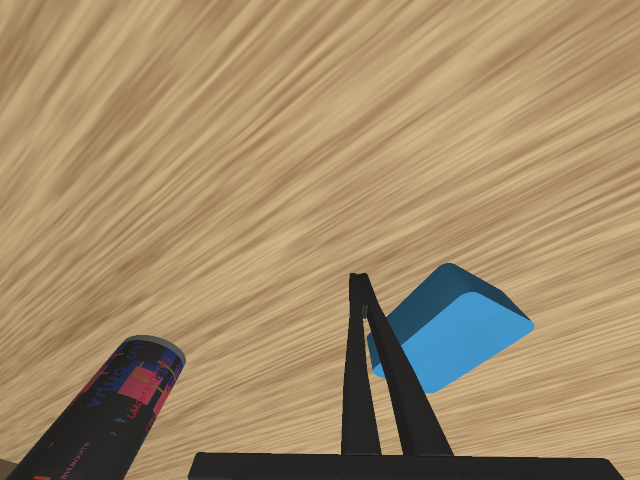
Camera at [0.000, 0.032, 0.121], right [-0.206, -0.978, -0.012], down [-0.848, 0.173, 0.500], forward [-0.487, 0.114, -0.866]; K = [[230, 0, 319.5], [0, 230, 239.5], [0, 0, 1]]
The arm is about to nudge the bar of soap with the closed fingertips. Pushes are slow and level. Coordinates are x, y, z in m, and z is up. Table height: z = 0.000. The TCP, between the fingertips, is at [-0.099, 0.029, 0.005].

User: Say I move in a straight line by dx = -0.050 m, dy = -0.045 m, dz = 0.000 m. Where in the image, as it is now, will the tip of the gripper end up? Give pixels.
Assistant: [427, 322]

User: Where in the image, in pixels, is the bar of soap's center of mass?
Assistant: [438, 333]

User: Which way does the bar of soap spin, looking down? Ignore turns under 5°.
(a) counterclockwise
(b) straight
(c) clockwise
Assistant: b
